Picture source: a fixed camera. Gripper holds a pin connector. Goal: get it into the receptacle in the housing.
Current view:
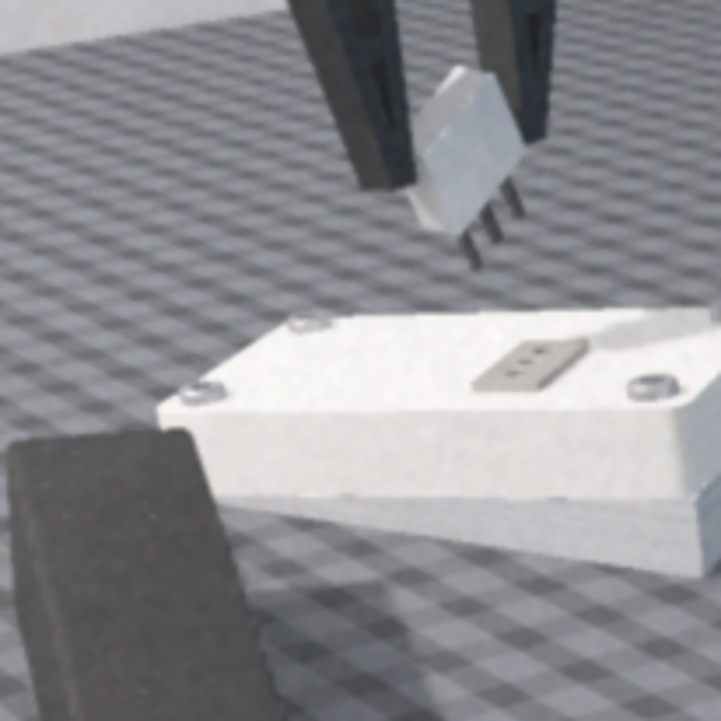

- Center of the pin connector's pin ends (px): (497, 240)
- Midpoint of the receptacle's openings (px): (530, 360)
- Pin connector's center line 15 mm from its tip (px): (462, 162)
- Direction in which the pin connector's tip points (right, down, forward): [0.40, 0.67, 0.62]
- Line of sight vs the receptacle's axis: 75 deg
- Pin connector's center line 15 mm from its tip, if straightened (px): (482, 131)
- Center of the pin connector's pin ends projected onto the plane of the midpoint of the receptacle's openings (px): (511, 339)
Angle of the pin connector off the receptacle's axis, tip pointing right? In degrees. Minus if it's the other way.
12
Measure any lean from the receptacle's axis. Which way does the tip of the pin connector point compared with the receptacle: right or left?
Right
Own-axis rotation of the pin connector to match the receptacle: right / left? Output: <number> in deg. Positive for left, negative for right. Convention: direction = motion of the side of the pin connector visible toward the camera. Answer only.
-21
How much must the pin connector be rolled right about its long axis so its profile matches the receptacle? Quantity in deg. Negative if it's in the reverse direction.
21
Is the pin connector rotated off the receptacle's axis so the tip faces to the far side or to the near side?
Far side
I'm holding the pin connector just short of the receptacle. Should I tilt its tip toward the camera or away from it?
Toward the camera.
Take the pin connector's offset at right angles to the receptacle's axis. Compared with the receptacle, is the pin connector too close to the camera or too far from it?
Too far
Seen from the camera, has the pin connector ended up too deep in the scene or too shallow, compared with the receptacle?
Too deep
